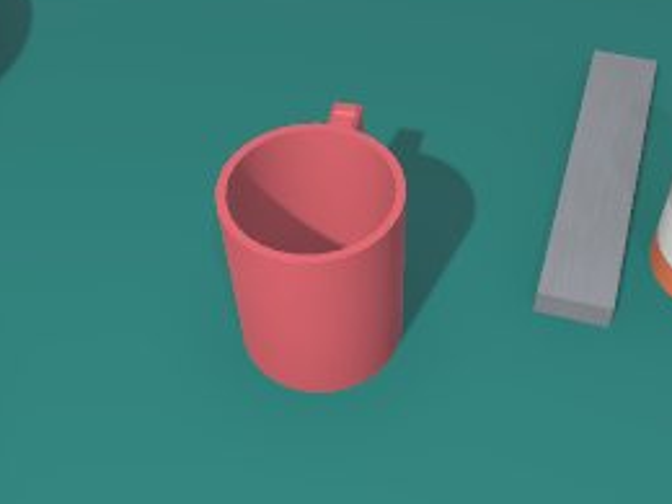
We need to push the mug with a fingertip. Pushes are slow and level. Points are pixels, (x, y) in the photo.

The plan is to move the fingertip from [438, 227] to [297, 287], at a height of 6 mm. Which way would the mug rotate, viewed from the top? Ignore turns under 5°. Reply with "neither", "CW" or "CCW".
CCW
